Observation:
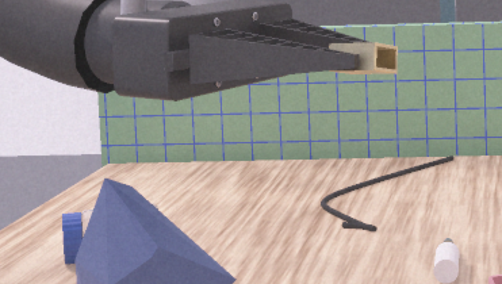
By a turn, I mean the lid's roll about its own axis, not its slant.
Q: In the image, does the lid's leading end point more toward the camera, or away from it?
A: Toward

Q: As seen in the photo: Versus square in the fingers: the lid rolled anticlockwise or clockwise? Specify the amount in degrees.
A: Clockwise, 12°

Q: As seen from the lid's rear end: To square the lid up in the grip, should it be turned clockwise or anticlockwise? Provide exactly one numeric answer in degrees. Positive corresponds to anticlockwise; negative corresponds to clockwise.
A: -12
